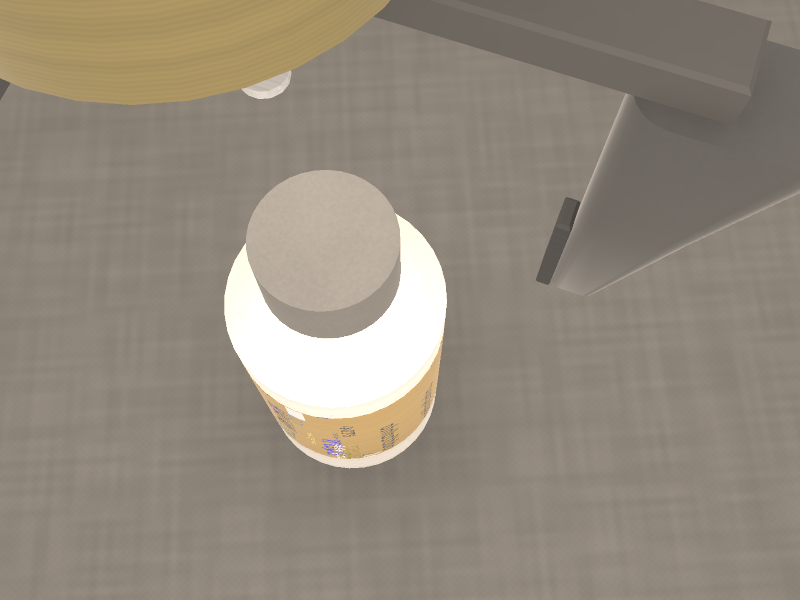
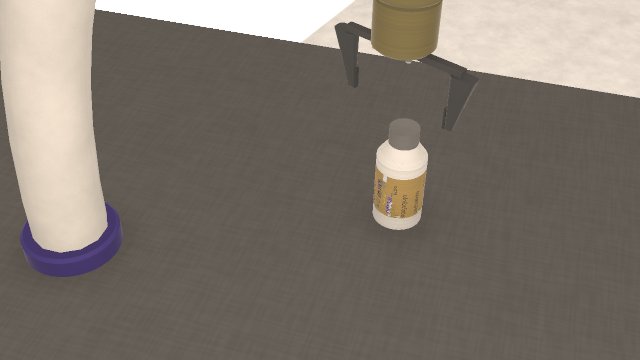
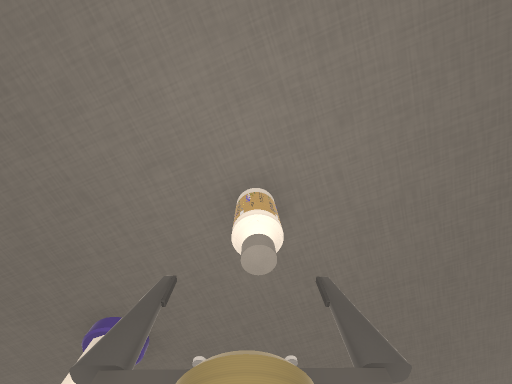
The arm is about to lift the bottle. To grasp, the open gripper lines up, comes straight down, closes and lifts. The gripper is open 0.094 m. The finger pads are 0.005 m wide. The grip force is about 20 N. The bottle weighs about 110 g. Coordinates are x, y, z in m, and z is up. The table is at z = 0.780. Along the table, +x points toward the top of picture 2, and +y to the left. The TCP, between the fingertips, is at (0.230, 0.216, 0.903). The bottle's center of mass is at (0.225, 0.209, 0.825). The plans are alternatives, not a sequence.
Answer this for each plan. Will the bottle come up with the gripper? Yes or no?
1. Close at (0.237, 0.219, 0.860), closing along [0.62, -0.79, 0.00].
No
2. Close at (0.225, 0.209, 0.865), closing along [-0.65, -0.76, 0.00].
Yes
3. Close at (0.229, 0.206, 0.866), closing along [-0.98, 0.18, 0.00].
Yes
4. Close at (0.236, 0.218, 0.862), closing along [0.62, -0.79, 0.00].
No
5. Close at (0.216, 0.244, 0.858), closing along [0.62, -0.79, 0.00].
No
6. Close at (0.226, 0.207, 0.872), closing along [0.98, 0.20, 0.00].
Yes
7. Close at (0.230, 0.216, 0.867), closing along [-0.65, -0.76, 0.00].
Yes
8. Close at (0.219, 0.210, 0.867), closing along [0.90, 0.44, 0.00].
Yes
